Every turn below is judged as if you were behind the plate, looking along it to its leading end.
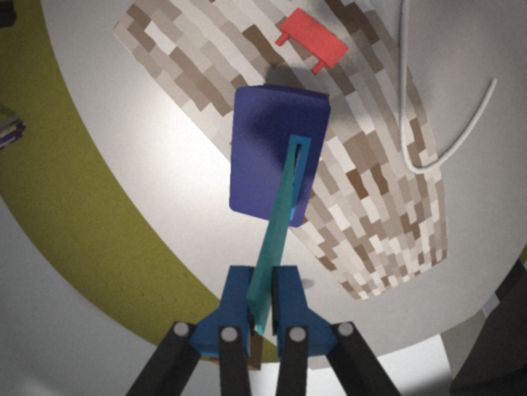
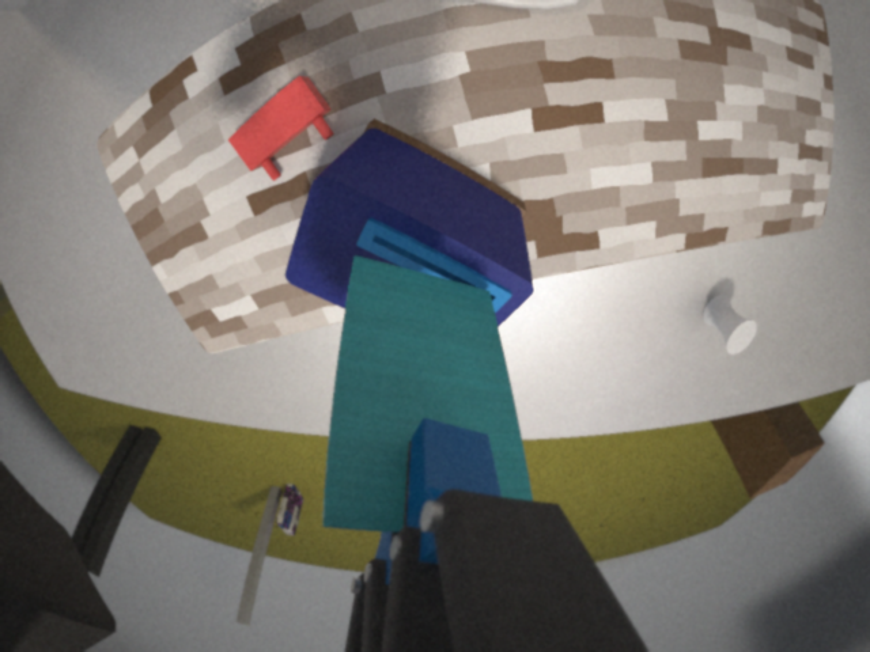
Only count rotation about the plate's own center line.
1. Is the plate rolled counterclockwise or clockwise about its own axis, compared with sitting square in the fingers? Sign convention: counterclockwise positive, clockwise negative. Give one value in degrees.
+2
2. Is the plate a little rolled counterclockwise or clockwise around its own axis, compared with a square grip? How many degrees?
counterclockwise, 2°
